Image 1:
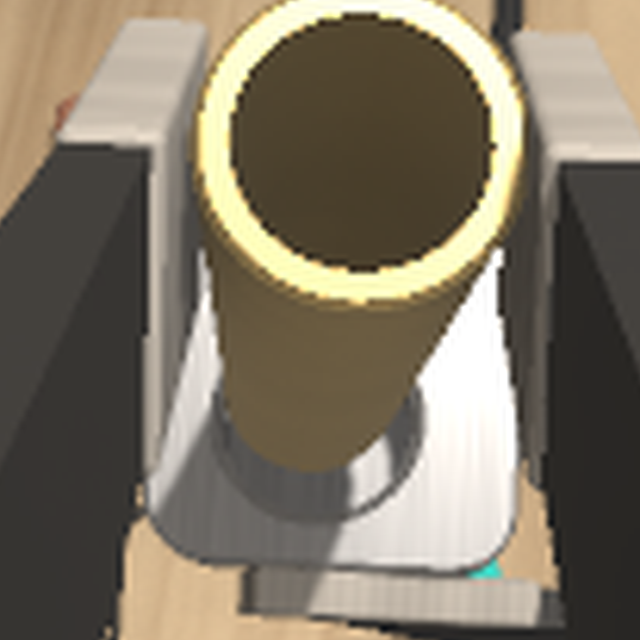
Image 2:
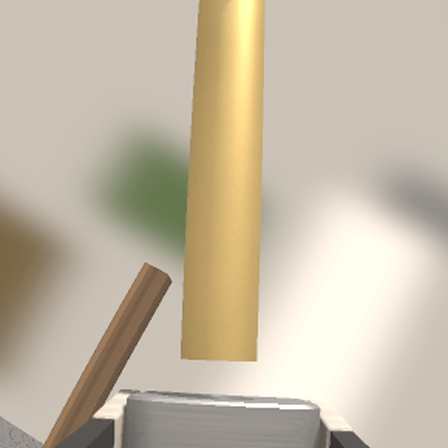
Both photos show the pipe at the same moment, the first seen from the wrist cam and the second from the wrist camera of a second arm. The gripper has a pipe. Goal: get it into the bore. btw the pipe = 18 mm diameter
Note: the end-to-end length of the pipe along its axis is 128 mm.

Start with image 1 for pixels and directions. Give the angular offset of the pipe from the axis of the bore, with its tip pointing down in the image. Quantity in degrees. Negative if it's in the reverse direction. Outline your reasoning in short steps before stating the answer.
Tip at (311, 387)
50 mm back along its center line: (323, 327)
If it were straight, that would be at (305, 315)
The difference has a component of 12.1 px down in the image
At about 11.66 px/mm, that's 12.1 / 11.66 = 1.0 mm
Its back end leans asin(1.0 / 50) = 1° that way, so its tip points up in the image
Final answer: -1
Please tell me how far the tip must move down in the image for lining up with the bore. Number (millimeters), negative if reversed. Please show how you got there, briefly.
Tip at (311, 387), bore at (317, 419)
Gap along the axis ≈ 8.6 mm
Pushed straight in, it lands at (311, 396)
Its miss has a component of 22.7 px up in the image
Scale that way ≈ 9.11 px/mm
Offset = 22.7 / 9.11 = 2.5 mm
Final answer: 2.5
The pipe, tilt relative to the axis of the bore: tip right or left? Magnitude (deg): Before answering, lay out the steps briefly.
Tip at (311, 387)
50 mm back along its center line: (323, 327)
If it were straight, that would be at (305, 315)
The difference has a component of 18.4 px right
At about 11.97 px/mm, that's 18.4 / 11.97 = 1.5 mm
Its back end leans asin(1.5 / 50) = 2° that way, so its tip points left
Final answer: 2° left
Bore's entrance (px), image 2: (206, 396)
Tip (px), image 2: (218, 360)
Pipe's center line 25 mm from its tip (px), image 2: (222, 255)
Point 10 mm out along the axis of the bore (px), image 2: (208, 353)
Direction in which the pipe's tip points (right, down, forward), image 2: [-0.03, 1.00, -0.08]
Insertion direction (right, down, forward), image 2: [-0.05, 0.99, -0.11]
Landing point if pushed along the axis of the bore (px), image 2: (216, 396)
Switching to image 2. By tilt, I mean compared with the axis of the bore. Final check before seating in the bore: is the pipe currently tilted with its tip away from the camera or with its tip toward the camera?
It is tilted with its tip 2° away from the camera.
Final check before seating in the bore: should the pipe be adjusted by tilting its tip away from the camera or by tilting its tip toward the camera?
It should be adjusted by tilting its tip 2° toward the camera.
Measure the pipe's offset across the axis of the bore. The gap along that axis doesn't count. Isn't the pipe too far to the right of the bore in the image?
Yes
